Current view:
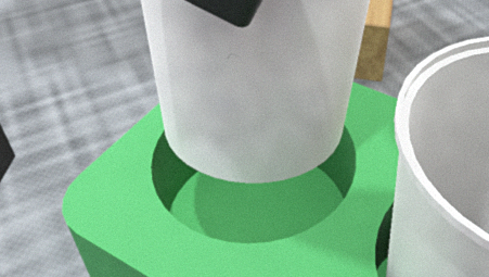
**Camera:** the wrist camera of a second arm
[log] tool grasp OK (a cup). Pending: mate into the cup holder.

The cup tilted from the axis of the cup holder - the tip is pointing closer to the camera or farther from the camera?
closer
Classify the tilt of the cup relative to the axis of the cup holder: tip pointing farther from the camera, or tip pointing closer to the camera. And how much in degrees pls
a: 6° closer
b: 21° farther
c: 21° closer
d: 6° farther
a
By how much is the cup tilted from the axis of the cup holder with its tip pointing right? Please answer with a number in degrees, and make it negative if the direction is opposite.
-3
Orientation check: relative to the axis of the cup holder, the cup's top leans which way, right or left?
right
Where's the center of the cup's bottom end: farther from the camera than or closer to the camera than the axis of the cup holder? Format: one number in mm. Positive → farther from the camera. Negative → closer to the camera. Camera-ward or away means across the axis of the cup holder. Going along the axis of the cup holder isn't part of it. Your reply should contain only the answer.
0.2
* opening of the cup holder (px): (254, 154)
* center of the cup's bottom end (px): (254, 119)
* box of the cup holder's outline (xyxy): [151, 86, 356, 242]
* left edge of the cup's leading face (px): (165, 121)
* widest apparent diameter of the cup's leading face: 177 px
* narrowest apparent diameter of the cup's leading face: 112 px
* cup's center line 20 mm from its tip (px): (255, 52)
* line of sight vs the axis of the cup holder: 41°
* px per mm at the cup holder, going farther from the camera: 2.8
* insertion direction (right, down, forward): [-0.02, 0.75, 0.66]
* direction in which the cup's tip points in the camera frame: [-0.06, 0.82, 0.57]
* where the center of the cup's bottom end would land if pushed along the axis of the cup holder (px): (256, 153)
